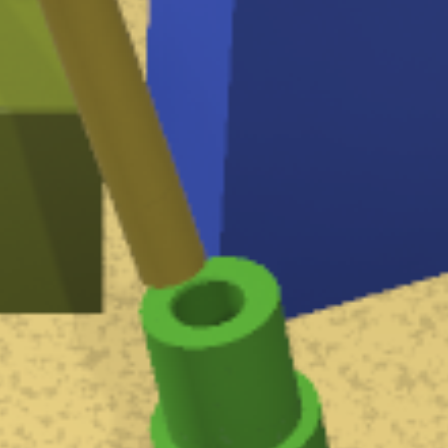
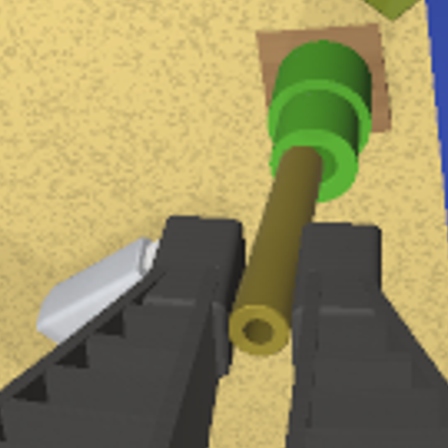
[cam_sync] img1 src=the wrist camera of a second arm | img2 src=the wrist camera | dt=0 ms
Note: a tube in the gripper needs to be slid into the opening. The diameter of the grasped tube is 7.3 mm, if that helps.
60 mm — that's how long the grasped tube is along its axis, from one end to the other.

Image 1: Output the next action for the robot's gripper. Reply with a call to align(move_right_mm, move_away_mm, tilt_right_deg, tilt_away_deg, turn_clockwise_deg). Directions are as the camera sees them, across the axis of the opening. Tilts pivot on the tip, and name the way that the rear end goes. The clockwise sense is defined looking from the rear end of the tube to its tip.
align(2.9, -1.1, 6, -6, 0)
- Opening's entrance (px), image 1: (209, 301)
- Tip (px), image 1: (173, 267)
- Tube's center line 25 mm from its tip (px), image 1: (99, 61)
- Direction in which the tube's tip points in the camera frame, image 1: [0.28, 0.81, 0.52]
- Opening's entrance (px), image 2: (313, 166)
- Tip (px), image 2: (301, 165)
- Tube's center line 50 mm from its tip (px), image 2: (267, 296)
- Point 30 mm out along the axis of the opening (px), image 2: (301, 260)
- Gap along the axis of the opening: 4.5 mm
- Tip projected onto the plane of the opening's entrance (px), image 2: (303, 153)
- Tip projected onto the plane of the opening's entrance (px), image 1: (180, 300)
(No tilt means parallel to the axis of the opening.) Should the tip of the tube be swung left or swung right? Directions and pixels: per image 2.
It should be swung left.
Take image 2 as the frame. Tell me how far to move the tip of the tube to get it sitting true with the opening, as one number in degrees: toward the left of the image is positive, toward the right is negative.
2°
